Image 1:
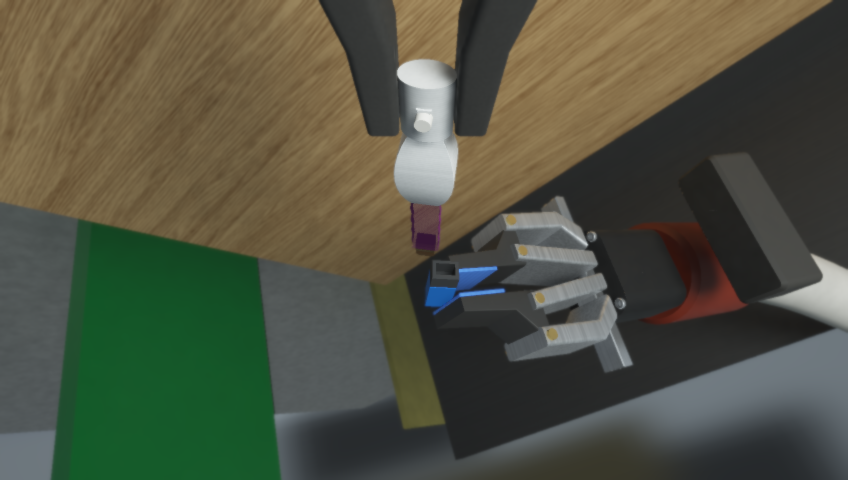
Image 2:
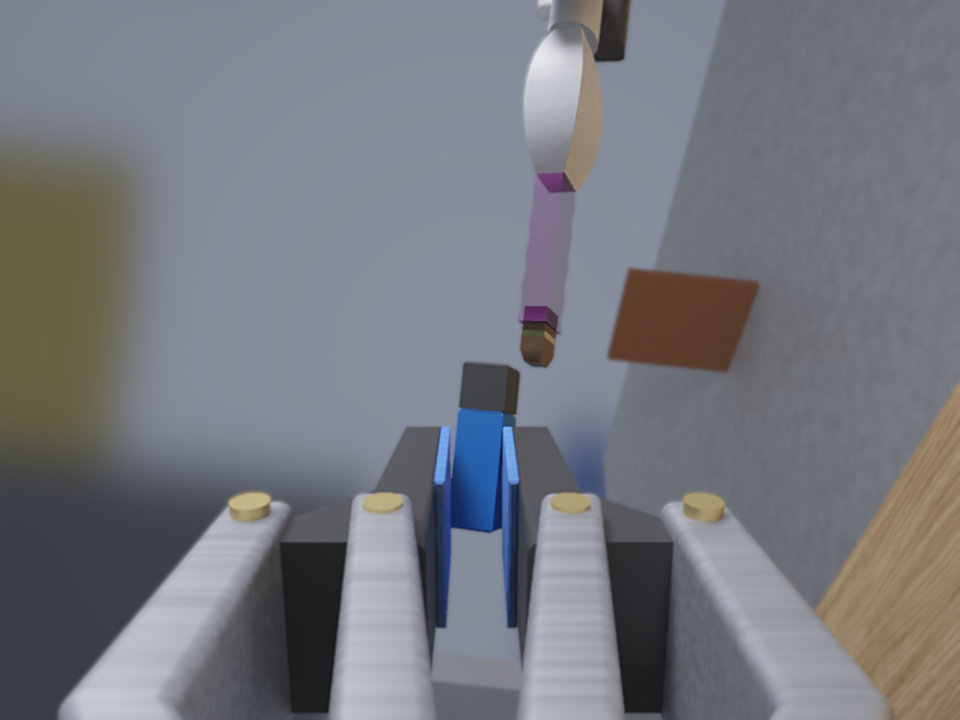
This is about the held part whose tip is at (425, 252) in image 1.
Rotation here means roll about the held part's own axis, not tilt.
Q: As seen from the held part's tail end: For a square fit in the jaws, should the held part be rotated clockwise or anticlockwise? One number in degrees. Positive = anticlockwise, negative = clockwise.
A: 8
